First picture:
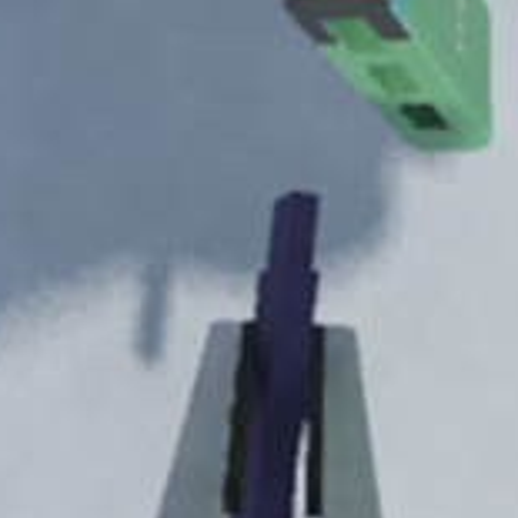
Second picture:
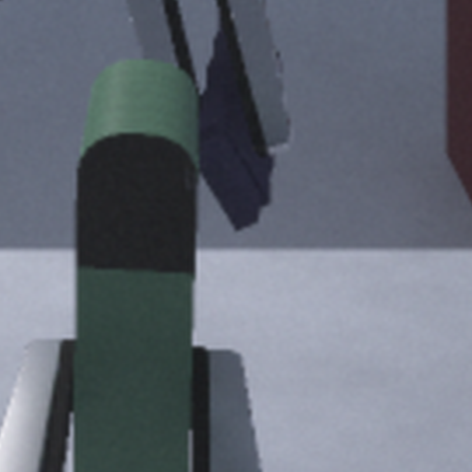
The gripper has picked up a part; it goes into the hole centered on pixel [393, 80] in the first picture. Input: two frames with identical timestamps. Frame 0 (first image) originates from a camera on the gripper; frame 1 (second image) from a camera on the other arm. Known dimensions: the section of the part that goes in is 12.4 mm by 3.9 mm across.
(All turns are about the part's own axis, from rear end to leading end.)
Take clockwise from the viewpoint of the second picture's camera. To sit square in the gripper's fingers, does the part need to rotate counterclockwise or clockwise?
Clockwise
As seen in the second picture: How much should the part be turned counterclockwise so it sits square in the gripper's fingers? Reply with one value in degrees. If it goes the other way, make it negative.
-14
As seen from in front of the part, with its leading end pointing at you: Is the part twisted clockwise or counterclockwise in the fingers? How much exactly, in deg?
Counterclockwise, 14 degrees
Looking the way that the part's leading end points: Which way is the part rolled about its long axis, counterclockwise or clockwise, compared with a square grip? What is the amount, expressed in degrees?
Clockwise, 14 degrees
